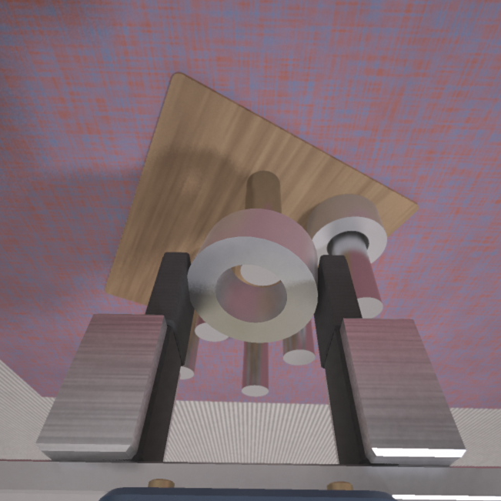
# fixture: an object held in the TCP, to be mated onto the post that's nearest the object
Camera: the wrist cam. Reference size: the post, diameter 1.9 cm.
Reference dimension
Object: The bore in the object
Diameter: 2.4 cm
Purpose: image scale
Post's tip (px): (262, 271)
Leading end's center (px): (259, 261)
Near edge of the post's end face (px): (262, 255)
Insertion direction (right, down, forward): [0.02, -0.74, 0.67]
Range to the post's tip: 14.6 cm
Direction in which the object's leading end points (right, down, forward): [0.15, -0.56, 0.82]
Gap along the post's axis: 0.94 cm
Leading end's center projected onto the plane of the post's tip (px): (259, 244)
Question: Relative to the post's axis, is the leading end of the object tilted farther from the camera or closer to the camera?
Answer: Farther
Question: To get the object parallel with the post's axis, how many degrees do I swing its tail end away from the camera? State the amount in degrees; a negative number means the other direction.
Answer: 13.4
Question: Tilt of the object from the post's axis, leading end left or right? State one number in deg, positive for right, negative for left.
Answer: 7.6
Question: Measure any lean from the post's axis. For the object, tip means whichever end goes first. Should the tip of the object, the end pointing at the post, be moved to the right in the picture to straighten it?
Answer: No
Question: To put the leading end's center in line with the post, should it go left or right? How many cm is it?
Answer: 0.12 cm right
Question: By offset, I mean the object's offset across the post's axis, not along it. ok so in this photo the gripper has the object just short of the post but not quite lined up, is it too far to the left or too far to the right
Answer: too far to the left
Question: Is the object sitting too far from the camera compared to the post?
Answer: No
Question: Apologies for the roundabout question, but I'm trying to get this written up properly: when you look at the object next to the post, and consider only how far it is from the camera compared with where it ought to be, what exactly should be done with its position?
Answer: Move it farther from the camera
